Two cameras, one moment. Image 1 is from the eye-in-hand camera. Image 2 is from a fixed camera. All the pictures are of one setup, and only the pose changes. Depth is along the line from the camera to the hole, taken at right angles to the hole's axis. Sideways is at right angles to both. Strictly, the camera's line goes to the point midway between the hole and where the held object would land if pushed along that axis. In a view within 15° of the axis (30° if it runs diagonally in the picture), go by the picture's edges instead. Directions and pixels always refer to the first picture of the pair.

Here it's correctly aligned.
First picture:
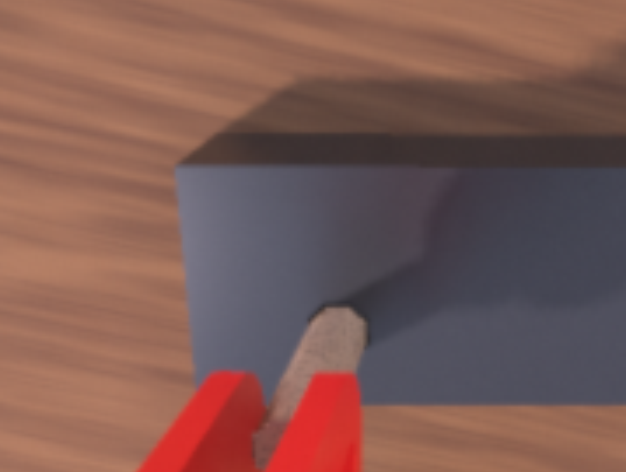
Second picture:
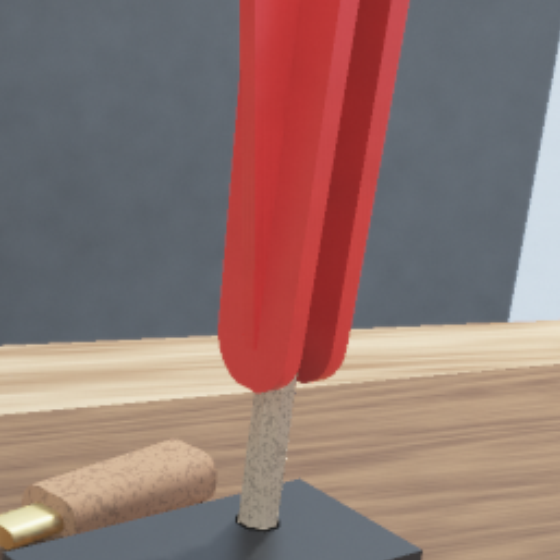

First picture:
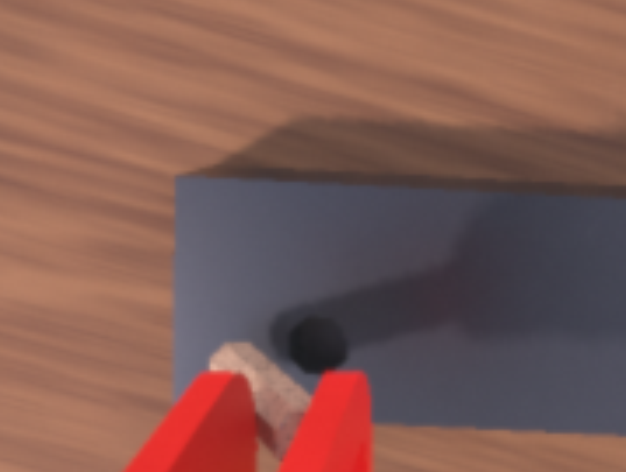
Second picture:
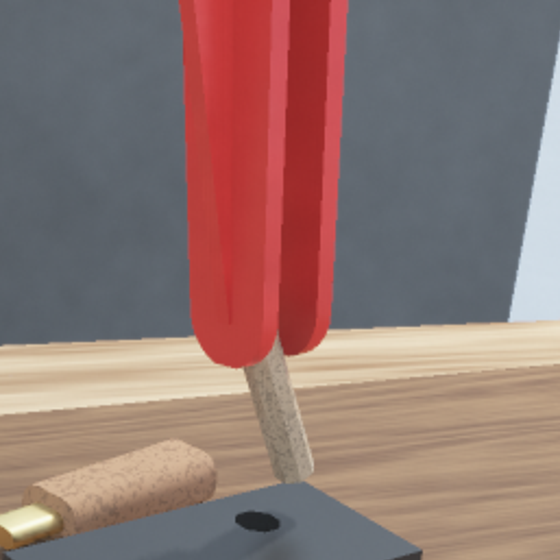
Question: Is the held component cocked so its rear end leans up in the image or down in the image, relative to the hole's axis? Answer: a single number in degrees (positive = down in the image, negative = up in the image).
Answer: 0
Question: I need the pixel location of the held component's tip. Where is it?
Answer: (236, 368)
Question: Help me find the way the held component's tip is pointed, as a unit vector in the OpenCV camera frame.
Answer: [-0.45, -0.14, 0.88]

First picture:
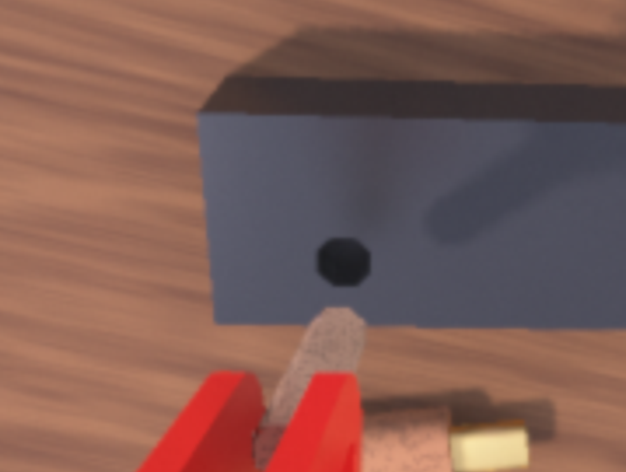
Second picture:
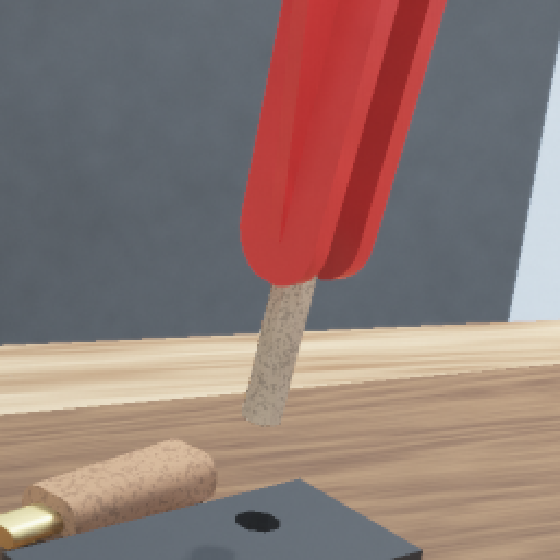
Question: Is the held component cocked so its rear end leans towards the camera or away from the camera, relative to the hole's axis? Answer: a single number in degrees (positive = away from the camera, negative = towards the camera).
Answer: -5
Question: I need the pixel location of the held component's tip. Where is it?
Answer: (338, 331)
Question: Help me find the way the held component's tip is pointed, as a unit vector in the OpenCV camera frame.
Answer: [0.00, -0.31, 0.95]

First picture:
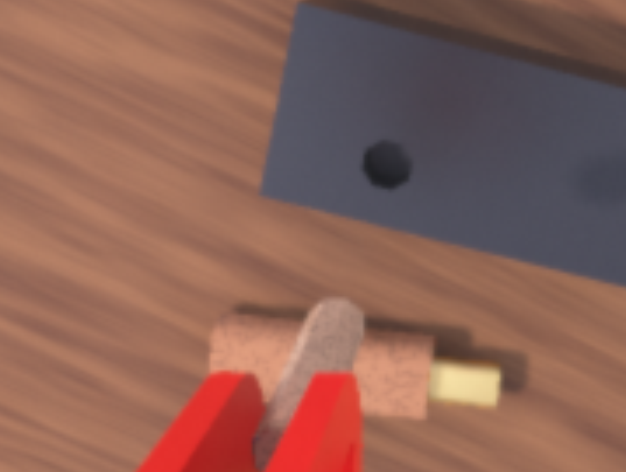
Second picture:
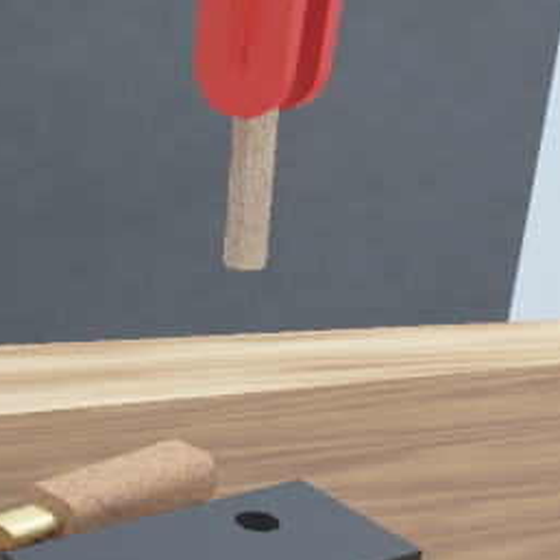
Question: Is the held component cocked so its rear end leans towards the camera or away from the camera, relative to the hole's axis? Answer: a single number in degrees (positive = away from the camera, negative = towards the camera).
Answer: 2
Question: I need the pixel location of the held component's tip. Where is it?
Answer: (337, 322)
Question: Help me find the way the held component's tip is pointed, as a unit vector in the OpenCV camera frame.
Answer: [0.00, -0.36, 0.93]

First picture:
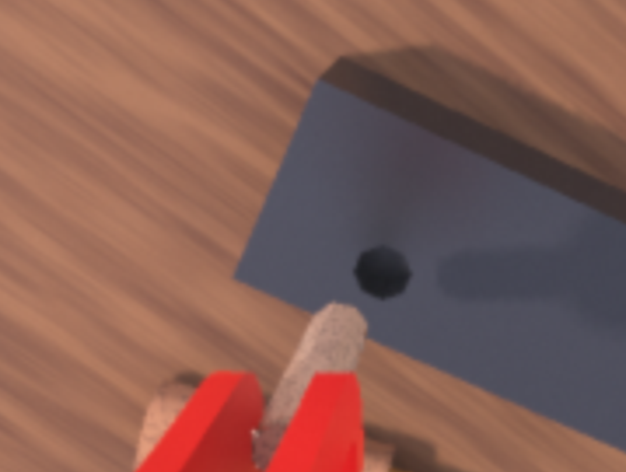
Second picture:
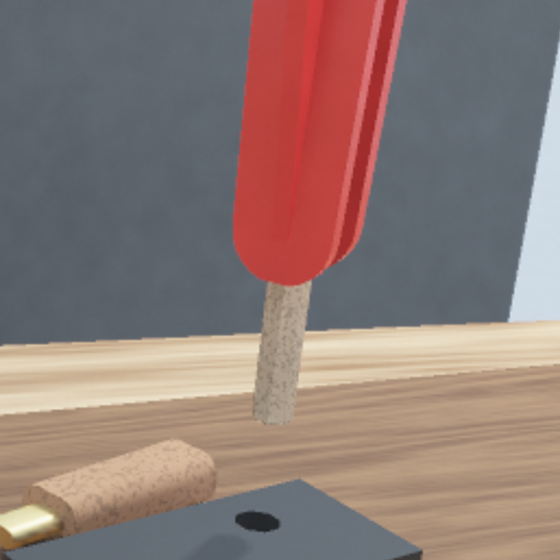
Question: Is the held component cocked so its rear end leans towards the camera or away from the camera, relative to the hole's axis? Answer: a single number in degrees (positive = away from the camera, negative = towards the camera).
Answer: 0
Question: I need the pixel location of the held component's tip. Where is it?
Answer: (340, 329)
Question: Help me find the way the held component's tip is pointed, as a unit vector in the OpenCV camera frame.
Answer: [0.01, -0.33, 0.95]
